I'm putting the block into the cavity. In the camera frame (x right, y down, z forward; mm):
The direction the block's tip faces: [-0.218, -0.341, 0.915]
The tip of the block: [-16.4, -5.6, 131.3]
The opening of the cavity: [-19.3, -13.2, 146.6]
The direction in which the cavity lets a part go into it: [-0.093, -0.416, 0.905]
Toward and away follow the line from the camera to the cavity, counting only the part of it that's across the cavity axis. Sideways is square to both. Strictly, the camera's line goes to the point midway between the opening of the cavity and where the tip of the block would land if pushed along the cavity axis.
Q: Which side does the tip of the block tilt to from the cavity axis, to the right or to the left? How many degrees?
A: Left, 6.7 deg
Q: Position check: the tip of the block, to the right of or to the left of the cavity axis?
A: Right
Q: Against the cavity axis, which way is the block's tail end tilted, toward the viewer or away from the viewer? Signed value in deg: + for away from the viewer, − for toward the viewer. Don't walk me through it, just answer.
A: -5.0
